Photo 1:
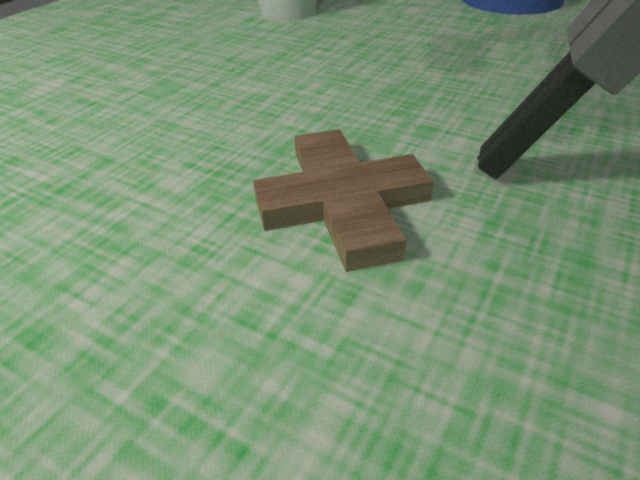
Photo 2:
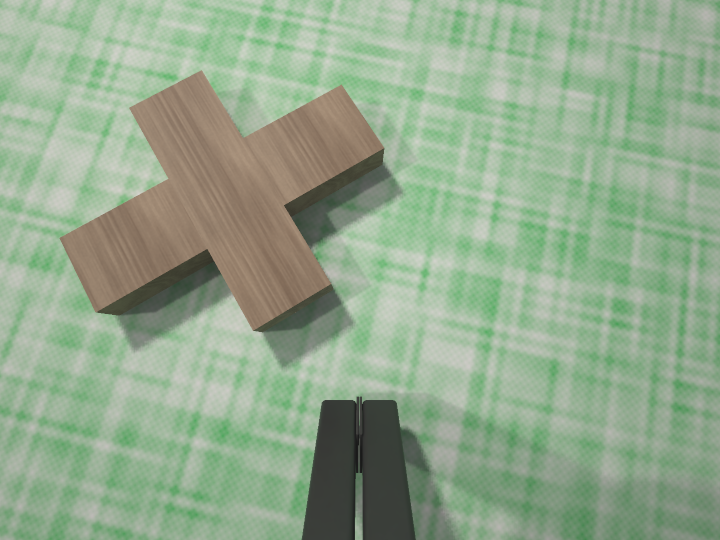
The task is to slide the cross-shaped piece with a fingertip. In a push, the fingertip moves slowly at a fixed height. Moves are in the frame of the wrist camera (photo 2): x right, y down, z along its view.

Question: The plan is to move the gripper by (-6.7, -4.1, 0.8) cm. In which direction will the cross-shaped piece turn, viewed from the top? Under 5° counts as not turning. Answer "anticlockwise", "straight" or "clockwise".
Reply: clockwise
